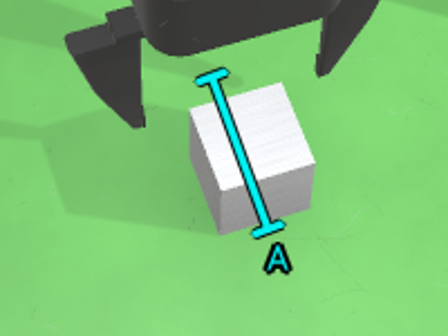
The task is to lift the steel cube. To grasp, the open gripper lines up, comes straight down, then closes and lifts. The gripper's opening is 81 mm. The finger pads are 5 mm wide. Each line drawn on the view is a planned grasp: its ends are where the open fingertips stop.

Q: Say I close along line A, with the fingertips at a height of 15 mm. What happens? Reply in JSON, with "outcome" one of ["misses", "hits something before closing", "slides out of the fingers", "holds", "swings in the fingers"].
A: {"outcome": "holds"}
